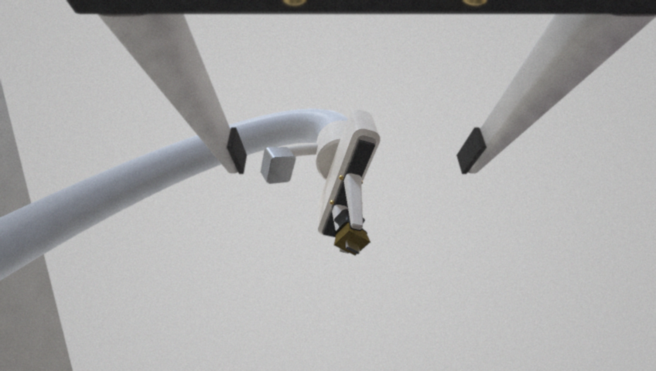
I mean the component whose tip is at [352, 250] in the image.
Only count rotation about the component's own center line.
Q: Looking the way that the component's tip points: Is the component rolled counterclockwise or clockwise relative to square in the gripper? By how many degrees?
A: 20° counterclockwise
